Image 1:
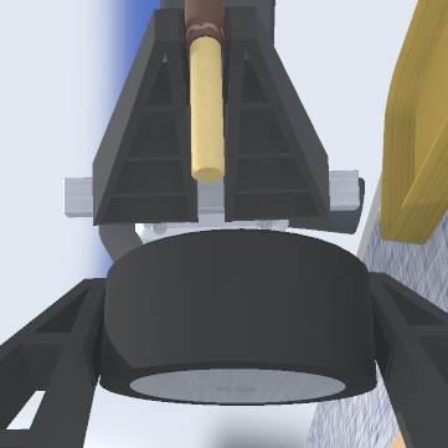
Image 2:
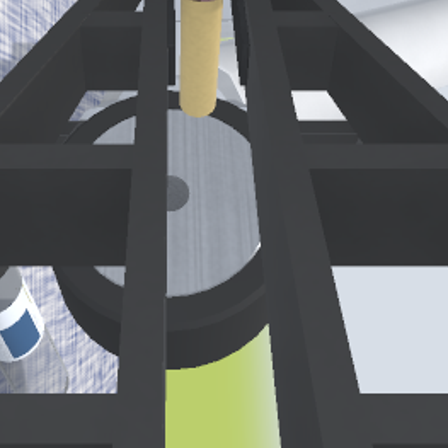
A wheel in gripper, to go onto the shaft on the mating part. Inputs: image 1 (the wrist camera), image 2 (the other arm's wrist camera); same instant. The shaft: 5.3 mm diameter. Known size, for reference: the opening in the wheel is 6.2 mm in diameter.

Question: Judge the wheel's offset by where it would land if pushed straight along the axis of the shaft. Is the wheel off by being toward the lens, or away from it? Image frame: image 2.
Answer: Toward the lens, 5.7 mm.
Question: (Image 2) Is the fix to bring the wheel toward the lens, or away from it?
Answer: Away from the lens, 5.7 mm.
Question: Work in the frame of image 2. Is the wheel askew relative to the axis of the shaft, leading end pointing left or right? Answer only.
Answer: Left
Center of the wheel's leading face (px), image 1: (236, 283)
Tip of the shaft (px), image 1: (208, 175)
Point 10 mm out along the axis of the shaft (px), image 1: (209, 233)
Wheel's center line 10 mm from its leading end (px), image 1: (236, 344)
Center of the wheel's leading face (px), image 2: (169, 193)
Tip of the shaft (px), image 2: (197, 103)
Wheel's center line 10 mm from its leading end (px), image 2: (171, 223)
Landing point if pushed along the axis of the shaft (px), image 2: (169, 136)
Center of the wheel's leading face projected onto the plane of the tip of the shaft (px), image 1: (233, 193)
